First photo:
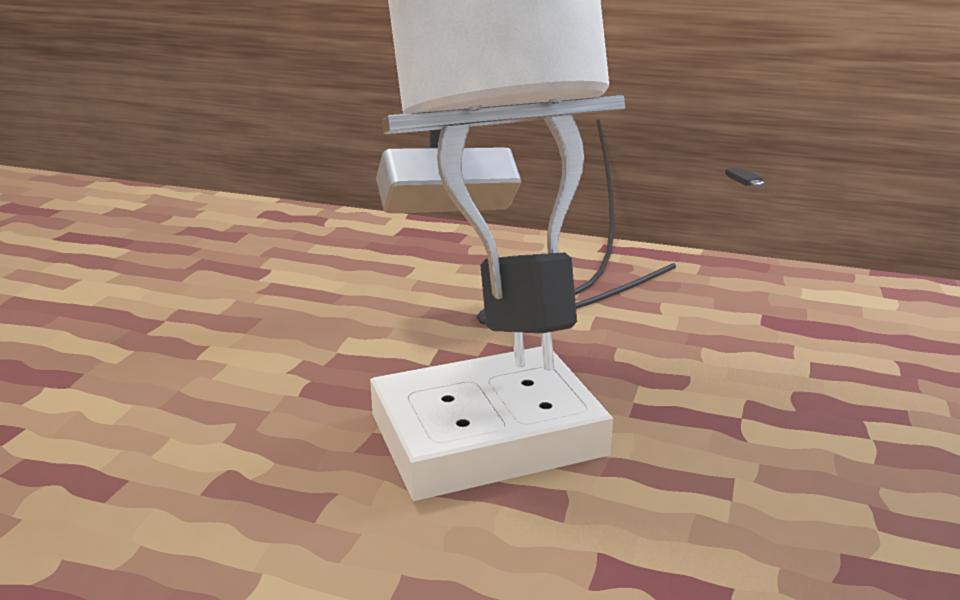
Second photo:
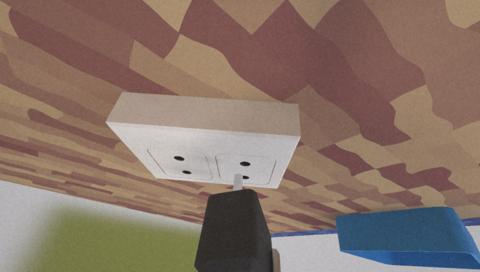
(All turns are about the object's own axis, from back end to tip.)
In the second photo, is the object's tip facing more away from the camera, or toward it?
away
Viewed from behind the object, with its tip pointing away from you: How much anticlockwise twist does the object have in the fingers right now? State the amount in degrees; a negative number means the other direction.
+17
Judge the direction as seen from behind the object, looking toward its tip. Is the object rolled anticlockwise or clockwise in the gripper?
anticlockwise
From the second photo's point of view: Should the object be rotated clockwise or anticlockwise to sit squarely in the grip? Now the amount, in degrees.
17° clockwise
